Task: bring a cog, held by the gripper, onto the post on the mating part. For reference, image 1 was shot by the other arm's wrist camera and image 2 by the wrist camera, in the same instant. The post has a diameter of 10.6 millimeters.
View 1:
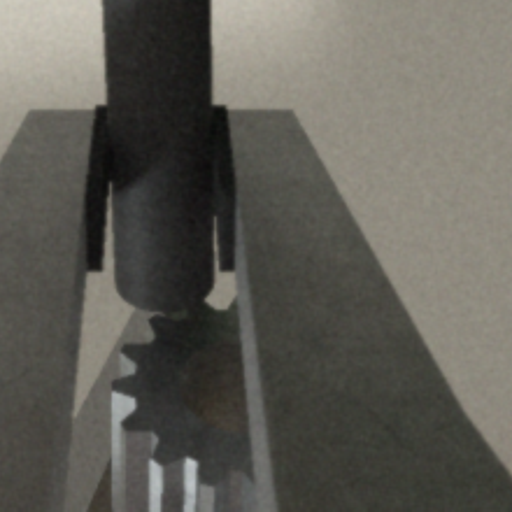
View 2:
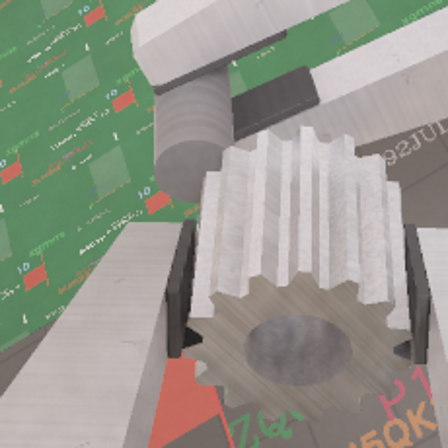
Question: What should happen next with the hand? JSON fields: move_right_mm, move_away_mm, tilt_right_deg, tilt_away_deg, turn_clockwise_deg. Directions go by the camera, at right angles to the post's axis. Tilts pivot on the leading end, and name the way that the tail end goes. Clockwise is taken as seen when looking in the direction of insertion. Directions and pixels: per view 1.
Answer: {"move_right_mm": -7.5, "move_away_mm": 11.1, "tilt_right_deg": 2, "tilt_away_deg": -6, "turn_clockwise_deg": 0}
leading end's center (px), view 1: [239, 384]
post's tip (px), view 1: [164, 280]
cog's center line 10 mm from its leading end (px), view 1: [236, 454]
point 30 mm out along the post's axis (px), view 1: [171, 496]
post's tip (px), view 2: [195, 172]
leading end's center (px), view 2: [300, 203]
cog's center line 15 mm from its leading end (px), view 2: [298, 292]
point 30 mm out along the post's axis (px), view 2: [200, 356]
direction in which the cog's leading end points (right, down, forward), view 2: [0.03, -0.61, 0.79]
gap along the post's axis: 4 mm
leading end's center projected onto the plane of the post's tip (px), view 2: [297, 181]
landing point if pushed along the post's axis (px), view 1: [239, 349]
